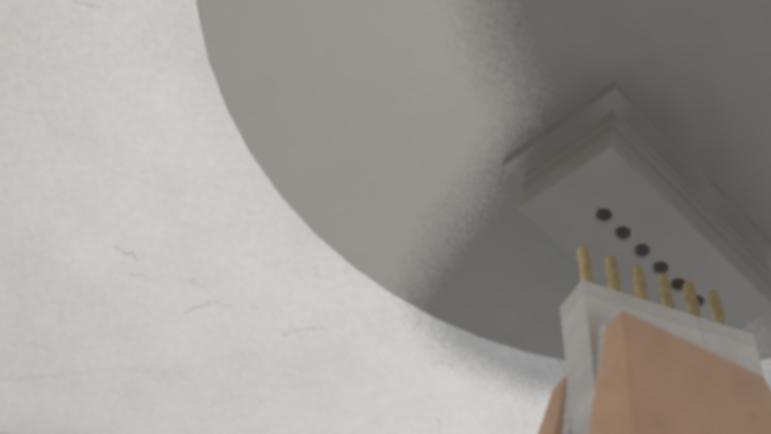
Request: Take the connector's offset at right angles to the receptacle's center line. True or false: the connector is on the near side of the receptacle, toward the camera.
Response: True
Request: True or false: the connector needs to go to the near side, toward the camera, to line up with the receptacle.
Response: False
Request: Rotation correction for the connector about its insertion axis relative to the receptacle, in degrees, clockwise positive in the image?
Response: +18
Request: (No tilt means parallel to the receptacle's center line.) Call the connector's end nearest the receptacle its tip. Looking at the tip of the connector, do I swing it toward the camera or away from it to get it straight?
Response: Away
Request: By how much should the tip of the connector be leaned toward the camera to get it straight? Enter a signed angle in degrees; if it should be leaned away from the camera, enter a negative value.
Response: -6°
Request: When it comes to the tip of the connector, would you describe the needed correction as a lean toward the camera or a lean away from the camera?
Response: Away
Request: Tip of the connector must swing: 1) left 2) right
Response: 2
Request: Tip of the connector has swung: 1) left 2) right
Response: 1
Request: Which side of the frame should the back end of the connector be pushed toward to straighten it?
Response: Left
